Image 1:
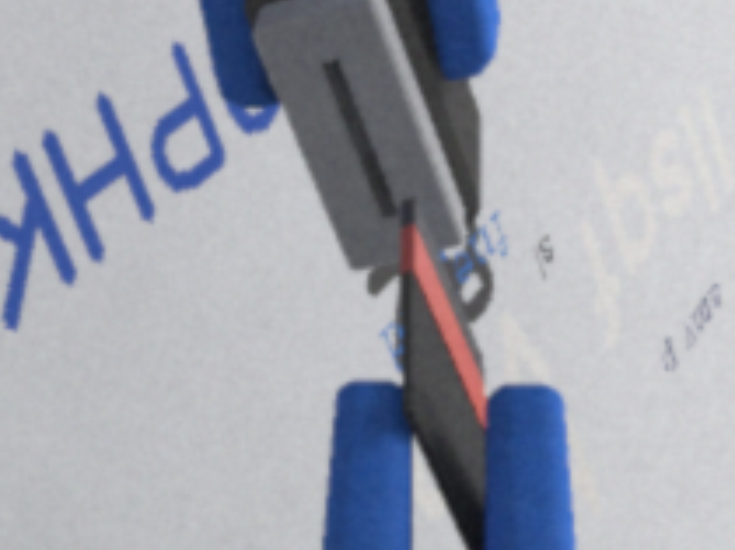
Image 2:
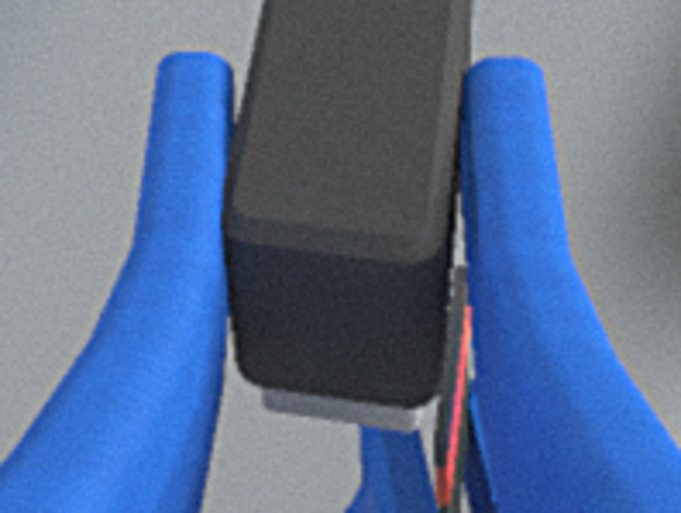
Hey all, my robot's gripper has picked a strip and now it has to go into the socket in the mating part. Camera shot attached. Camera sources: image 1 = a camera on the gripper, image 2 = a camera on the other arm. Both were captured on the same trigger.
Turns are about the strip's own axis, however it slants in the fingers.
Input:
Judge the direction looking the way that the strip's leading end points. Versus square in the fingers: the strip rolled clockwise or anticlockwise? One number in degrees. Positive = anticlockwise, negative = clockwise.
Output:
20.0
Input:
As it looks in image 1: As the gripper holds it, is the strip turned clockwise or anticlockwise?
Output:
anticlockwise
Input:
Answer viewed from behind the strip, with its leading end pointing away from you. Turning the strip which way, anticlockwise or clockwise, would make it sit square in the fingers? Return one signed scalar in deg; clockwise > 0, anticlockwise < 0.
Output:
20.0
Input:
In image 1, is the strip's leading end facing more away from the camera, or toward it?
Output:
away
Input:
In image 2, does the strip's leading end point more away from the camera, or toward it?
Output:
toward
